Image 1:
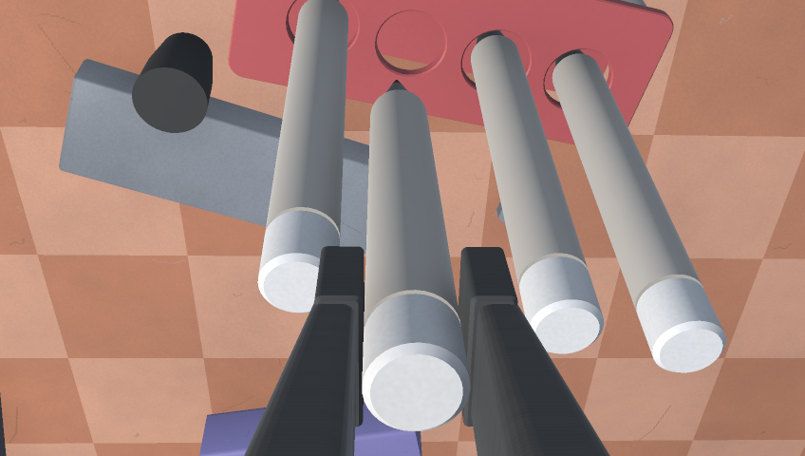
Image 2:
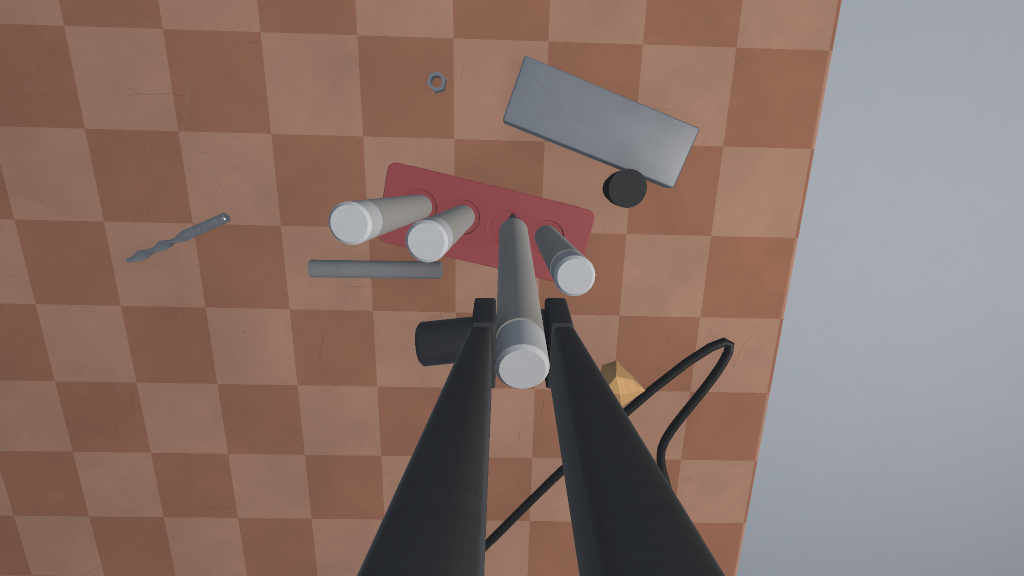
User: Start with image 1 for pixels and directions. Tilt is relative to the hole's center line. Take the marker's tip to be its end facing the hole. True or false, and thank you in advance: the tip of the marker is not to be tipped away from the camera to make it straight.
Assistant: True

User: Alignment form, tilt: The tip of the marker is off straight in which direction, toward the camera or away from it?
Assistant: The tip is off straight by 12° away from the camera.

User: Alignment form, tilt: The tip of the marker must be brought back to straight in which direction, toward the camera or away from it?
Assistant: The tip must be brought back 12° toward the camera.

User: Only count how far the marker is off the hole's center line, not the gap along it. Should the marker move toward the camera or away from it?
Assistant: toward

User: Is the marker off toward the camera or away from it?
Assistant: away

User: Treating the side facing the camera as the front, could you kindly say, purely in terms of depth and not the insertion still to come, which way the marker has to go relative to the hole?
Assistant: Toward the front

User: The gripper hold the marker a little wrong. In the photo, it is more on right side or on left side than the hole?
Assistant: Left side
